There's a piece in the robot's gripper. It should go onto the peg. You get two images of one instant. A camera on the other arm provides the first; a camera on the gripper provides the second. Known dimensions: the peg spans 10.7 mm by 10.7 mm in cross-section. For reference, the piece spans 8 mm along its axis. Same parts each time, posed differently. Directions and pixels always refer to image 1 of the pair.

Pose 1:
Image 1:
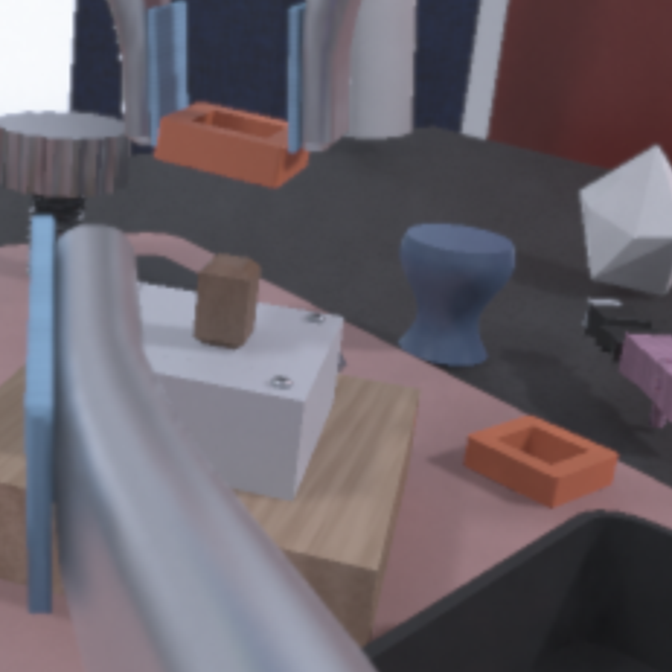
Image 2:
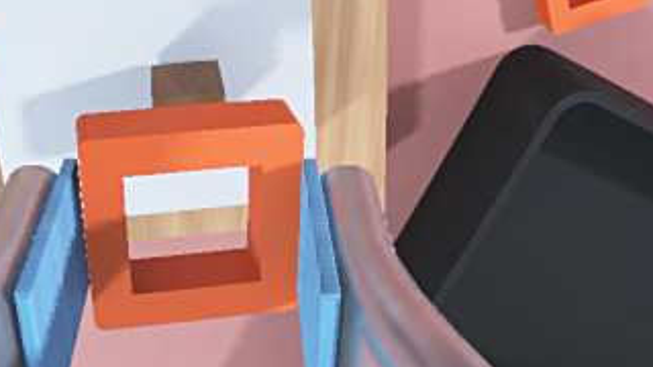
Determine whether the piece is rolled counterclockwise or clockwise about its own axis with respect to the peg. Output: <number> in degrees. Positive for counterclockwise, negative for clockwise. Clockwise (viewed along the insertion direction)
-3
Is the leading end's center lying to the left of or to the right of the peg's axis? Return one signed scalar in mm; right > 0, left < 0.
-2
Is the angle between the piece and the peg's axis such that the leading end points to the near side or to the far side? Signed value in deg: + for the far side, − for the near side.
1
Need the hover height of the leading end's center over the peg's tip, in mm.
20

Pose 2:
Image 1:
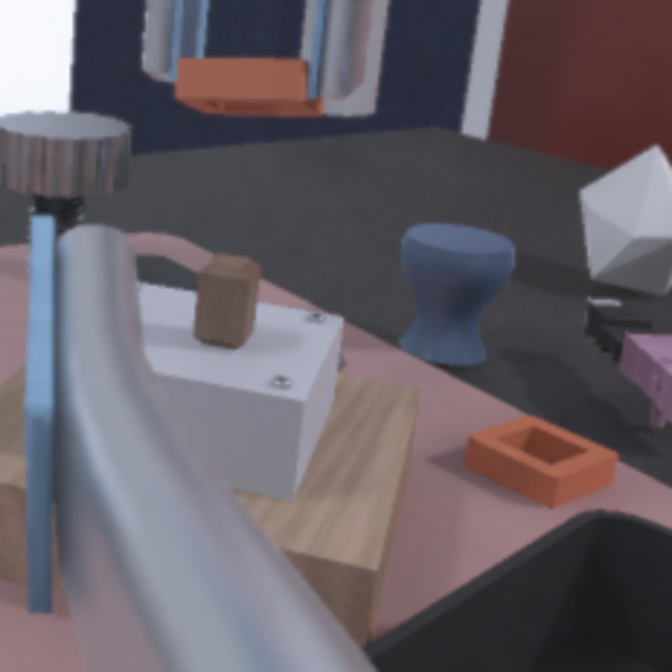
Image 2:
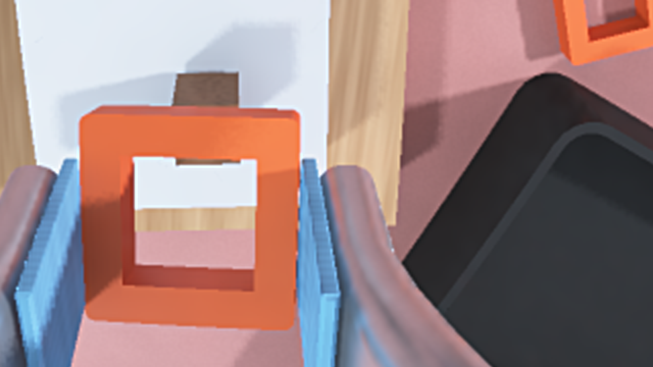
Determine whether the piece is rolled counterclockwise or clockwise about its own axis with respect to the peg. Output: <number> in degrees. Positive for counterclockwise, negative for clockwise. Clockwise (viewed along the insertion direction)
-2
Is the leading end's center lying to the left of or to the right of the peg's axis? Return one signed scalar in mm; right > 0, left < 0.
1
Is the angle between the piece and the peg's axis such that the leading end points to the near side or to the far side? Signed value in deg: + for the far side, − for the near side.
-16
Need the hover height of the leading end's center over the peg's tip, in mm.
31

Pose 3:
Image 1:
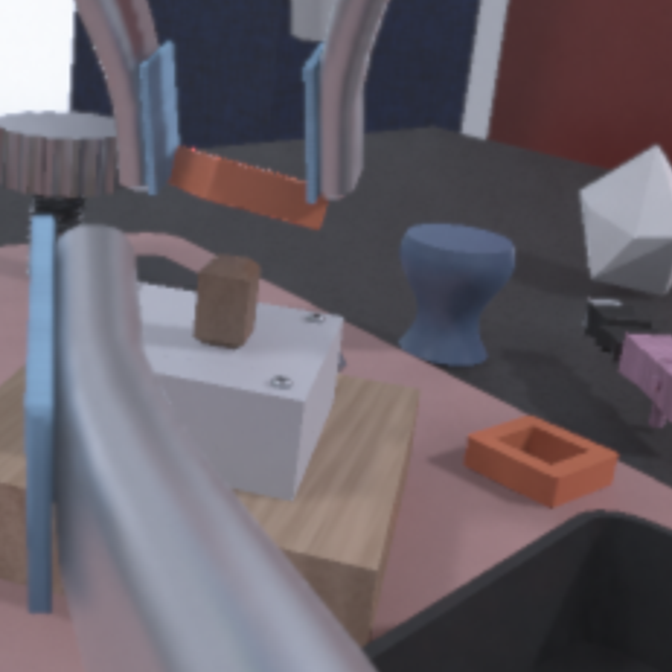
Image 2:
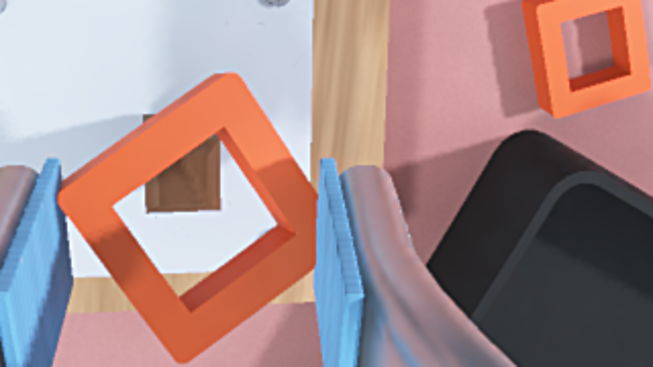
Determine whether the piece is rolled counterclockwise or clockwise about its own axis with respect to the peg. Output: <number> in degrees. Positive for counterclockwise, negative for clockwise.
32
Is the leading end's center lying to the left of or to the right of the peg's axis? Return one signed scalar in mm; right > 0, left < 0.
1
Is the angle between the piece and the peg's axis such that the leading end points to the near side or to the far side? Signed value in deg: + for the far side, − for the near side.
-11
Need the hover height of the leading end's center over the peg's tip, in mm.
12

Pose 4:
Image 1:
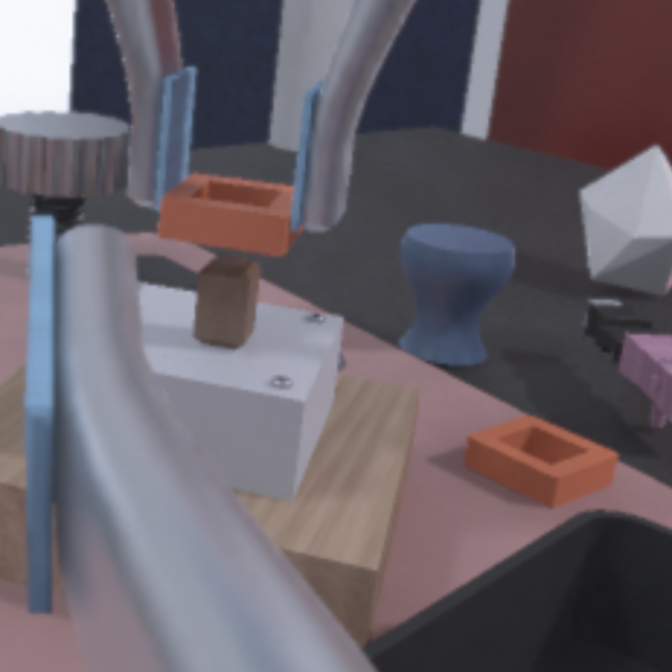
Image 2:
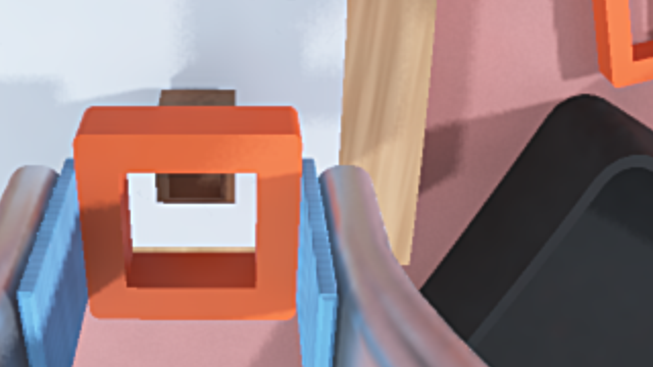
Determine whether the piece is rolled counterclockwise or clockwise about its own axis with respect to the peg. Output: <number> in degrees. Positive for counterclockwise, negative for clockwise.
0
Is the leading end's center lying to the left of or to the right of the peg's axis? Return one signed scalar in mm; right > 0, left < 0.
0
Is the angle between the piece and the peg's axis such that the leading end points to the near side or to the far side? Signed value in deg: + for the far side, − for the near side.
0
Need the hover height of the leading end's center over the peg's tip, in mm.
6

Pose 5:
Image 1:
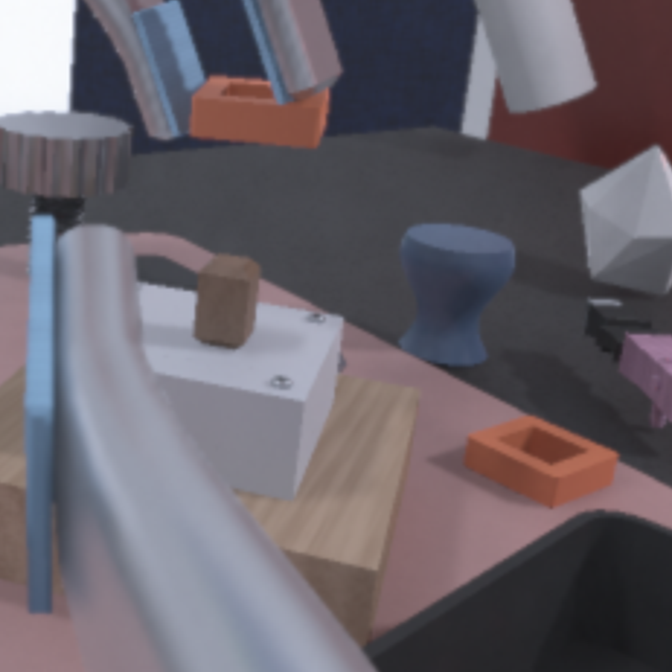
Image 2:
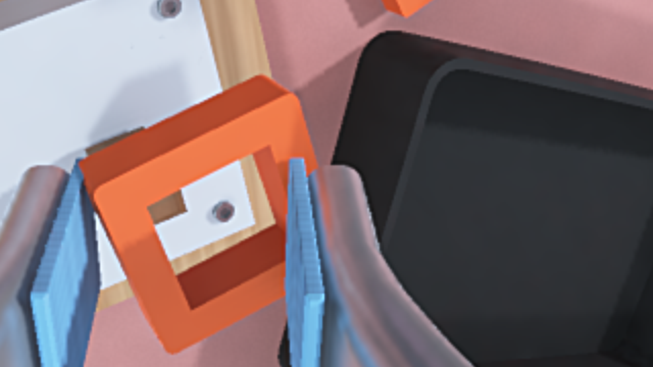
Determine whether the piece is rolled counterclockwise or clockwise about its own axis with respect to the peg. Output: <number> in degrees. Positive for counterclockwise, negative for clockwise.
5
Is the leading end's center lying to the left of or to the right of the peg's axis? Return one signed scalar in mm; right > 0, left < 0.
3
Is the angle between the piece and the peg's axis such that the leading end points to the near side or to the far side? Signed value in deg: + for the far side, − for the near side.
1
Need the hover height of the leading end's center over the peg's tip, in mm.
26
